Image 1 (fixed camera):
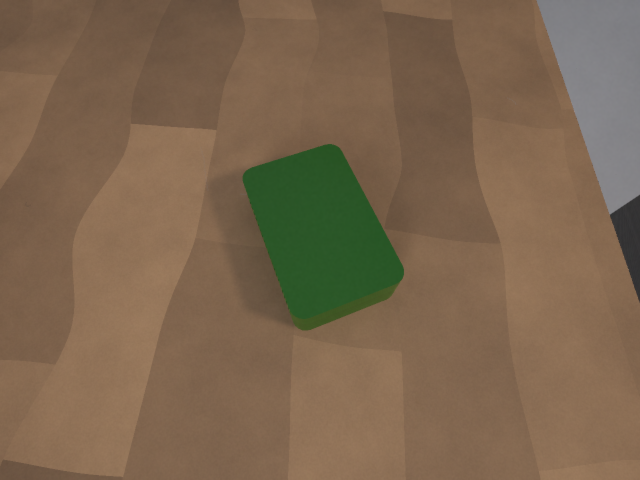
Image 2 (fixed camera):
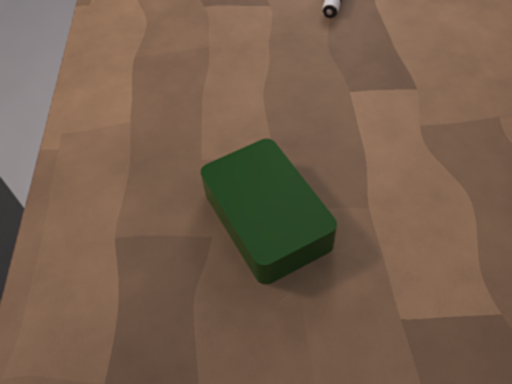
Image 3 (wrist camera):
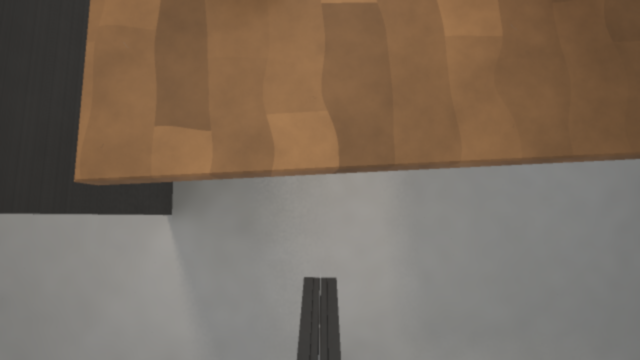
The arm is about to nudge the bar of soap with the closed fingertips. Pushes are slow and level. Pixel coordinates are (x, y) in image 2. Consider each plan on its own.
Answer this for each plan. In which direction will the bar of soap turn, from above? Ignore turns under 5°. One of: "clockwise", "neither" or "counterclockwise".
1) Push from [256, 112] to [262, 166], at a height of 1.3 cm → neither
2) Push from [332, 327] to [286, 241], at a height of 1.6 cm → neither
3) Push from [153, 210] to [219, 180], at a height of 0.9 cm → clockwise
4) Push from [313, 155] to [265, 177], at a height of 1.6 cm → counterclockwise
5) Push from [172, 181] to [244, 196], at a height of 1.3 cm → clockwise
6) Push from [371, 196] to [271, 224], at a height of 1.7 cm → clockwise
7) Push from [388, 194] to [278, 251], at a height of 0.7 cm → clockwise
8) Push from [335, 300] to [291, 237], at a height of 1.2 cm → neither
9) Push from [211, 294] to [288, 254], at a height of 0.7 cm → counterclockwise
